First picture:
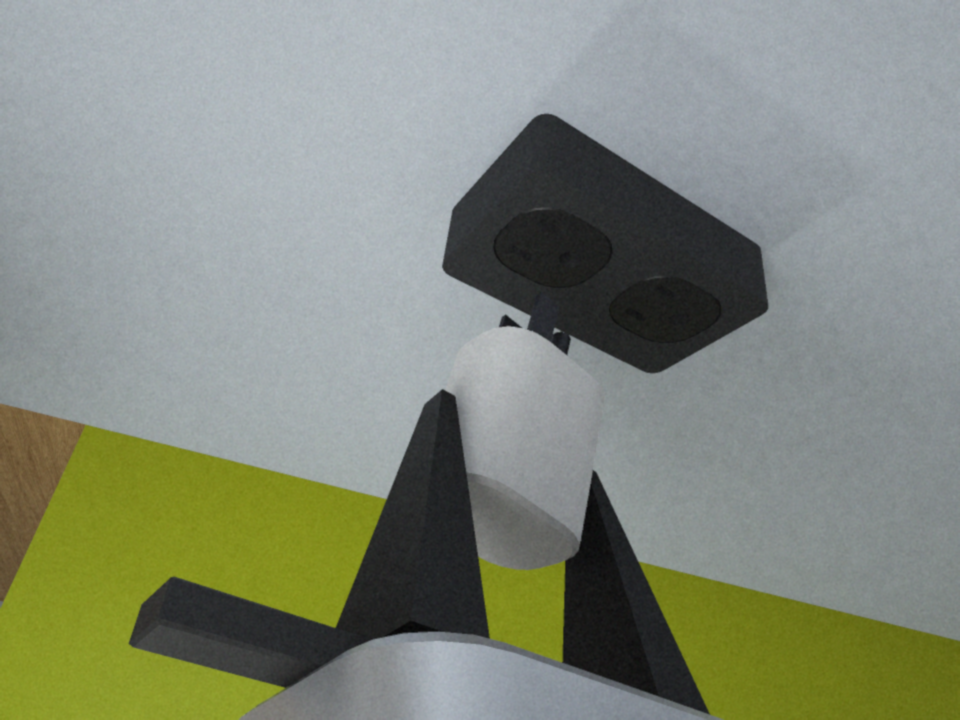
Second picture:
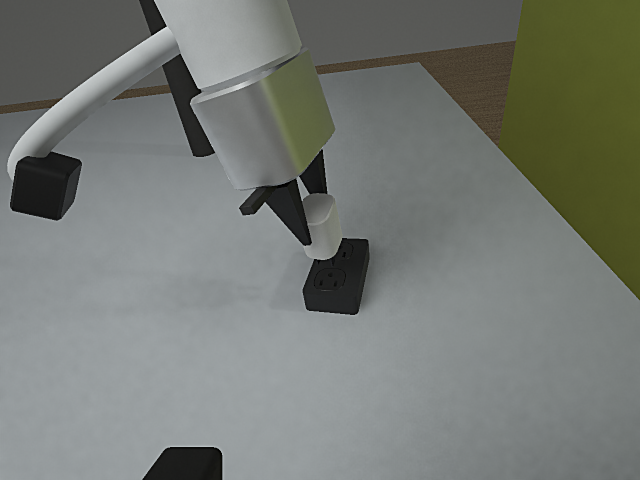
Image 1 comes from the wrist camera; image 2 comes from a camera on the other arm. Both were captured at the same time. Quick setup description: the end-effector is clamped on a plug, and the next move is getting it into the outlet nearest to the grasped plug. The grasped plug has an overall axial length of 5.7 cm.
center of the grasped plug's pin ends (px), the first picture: (545, 323)
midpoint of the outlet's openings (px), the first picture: (552, 250)
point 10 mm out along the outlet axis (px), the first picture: (550, 279)
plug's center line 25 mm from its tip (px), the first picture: (524, 401)
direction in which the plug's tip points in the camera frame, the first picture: [0.24, -0.74, 0.63]
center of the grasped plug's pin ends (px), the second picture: (327, 258)
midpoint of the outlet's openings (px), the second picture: (329, 279)
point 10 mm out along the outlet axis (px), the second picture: (328, 270)
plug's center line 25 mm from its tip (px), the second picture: (322, 238)
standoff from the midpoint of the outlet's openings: 23.4 mm
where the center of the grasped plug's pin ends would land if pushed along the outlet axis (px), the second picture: (330, 279)
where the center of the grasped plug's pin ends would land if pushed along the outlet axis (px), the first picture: (550, 252)
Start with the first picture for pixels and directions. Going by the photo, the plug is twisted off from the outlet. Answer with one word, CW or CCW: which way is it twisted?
CW
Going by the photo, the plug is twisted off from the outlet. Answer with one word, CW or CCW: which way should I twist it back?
CCW
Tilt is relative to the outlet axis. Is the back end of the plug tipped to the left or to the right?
left
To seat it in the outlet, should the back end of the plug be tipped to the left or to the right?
right
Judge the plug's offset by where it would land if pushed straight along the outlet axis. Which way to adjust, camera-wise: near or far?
Near.
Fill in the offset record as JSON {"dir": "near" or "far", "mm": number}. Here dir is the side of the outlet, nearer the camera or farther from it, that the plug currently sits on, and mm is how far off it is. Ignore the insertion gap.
{"dir": "far", "mm": 0.8}
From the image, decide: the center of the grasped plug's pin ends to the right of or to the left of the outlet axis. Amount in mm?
0.4 mm left
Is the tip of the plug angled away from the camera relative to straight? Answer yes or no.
yes
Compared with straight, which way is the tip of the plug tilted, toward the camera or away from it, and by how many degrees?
Away from the camera, 7°
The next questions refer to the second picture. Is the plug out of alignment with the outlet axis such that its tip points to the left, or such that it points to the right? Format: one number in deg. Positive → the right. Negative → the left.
5
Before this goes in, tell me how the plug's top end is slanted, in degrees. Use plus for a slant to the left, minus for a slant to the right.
+5°
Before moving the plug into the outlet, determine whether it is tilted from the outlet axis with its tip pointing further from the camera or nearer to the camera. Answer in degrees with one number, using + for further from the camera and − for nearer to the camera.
9
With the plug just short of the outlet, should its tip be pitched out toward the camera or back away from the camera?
Out toward the camera
